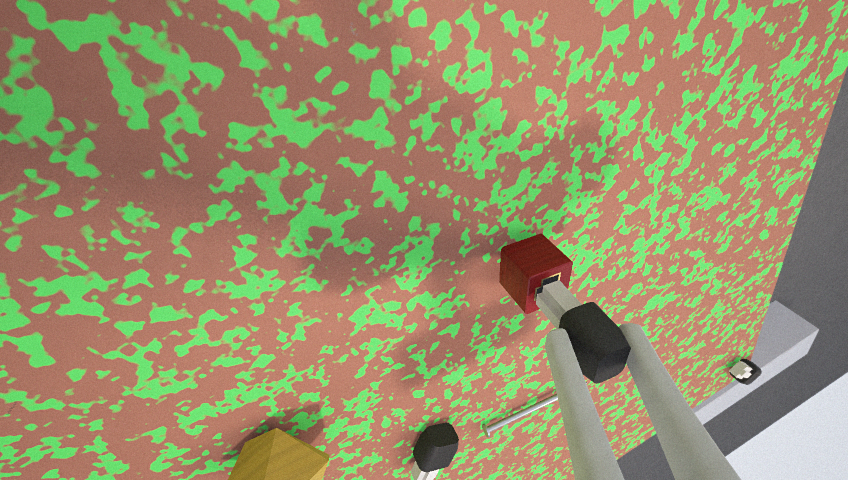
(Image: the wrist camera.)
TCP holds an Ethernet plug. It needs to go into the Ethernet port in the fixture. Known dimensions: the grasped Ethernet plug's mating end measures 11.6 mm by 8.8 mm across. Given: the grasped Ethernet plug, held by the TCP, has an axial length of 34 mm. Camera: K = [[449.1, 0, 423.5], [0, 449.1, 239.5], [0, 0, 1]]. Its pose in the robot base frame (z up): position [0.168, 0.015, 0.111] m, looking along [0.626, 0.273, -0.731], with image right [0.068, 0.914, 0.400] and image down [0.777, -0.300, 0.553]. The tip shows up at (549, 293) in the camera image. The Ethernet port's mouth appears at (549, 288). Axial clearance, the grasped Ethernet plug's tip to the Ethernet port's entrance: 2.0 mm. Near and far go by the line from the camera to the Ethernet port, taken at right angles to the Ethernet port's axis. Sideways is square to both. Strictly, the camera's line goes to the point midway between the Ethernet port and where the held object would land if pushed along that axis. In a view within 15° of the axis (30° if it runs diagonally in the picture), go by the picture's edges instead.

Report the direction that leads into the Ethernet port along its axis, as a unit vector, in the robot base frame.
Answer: [0.00, 0.00, -1.00]
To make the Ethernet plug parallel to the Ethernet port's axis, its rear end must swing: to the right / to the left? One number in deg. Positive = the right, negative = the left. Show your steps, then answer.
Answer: Tip at (549, 293)
30 mm back along its center line: (604, 356)
If it were straight, that would be at (607, 355)
The difference has a component of 2.8 px to the left
At about 3.23 px/mm, that's 2.8 / 3.23 = 0.9 mm
Its rear end leans asin(0.9 / 30) = 2° that way, so its tip points to the right
Answer: 2
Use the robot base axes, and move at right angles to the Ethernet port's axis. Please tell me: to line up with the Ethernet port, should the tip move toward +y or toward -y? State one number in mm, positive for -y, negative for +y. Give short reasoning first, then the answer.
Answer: Move to the right ≈ 1.3 mm, along [-0.56, 0.83, 0.00]
Move further from the camera ≈ 0.9 mm, along [0.83, 0.56, 0.00]
y: 1.3 × 0.83 + 0.9 × 0.56 = 1.6 mm
Answer: -1.6
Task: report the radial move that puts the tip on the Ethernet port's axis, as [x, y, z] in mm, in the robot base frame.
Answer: [0.0, 1.5, 0.0]
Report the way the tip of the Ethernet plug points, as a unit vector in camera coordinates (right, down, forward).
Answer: [-0.37, -0.57, 0.73]
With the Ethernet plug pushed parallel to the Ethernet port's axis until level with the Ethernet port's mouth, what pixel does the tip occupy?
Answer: (545, 290)
